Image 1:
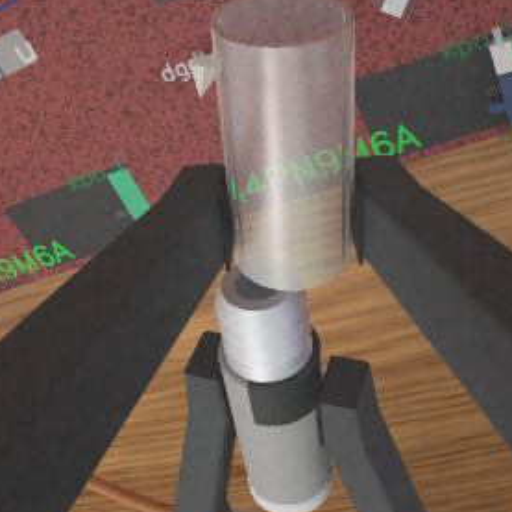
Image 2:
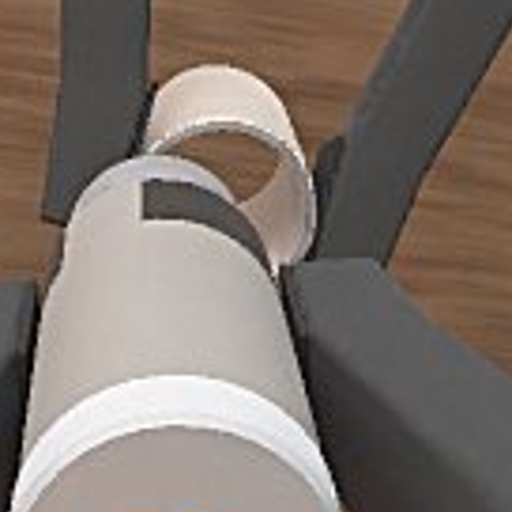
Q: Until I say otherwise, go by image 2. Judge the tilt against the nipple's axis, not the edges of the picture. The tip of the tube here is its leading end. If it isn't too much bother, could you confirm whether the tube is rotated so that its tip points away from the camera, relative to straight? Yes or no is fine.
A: No

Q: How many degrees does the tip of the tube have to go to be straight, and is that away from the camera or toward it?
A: 4°, away from the camera

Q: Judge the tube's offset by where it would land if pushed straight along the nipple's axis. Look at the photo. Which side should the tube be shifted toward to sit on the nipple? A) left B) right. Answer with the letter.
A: A

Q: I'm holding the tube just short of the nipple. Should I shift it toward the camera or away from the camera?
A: I should shift it toward the camera.

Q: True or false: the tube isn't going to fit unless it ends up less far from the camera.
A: True

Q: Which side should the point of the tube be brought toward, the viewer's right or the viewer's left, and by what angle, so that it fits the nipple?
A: The viewer's right, 2°
